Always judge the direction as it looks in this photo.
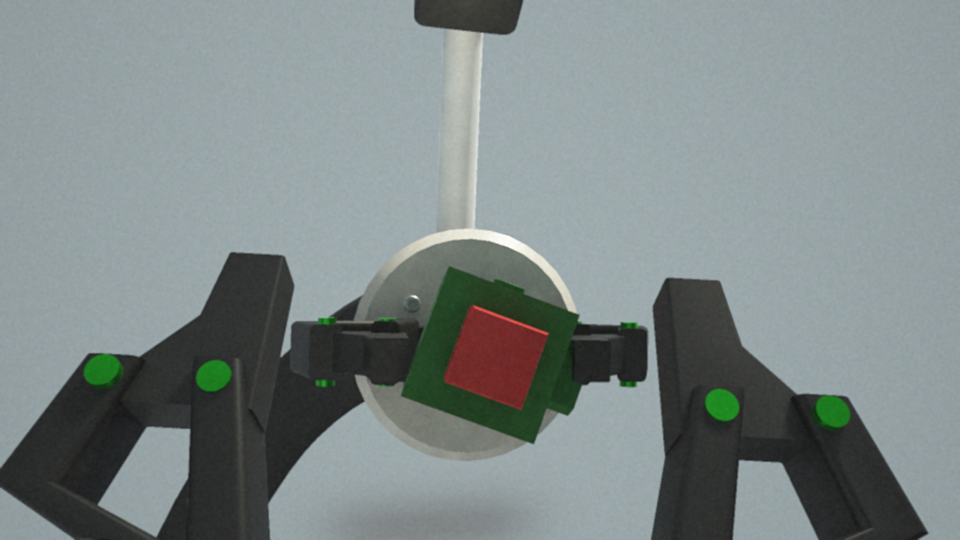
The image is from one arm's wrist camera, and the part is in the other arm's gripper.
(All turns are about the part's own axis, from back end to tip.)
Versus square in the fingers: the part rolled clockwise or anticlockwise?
Clockwise
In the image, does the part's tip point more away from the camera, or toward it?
Toward
